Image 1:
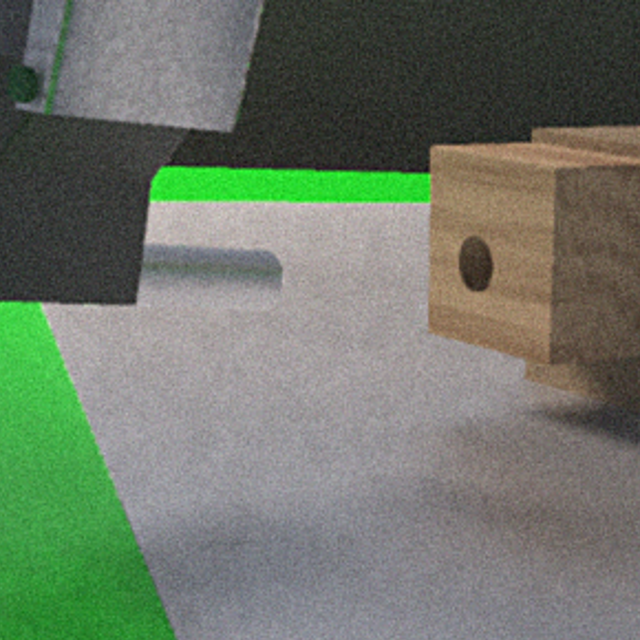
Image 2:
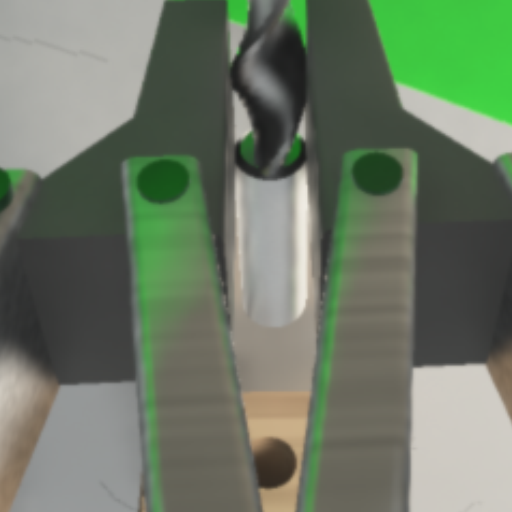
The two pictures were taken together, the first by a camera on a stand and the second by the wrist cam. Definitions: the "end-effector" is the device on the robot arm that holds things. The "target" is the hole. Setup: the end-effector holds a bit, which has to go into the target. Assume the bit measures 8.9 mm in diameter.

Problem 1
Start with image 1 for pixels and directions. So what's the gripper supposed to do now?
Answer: Tilt the bit's tail end 5° down in the image and 5° away from the camera, pivoting on its leading end. Shift the bit 1.3 mm away from the camera. Then push it straight in.
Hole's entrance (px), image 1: (475, 264)
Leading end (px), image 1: (269, 280)
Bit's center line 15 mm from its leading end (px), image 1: (184, 276)
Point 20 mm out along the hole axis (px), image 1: (372, 271)
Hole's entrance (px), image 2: (268, 462)
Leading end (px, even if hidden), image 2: (274, 302)
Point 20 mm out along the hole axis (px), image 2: (275, 386)
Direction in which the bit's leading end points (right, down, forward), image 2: [-0.03, 0.75, 0.67]
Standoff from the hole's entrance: 39.4 mm
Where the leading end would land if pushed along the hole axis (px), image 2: (260, 463)
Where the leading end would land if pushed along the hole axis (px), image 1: (480, 264)
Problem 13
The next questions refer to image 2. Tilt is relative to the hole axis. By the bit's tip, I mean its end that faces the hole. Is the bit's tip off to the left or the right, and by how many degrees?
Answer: The right, 3°
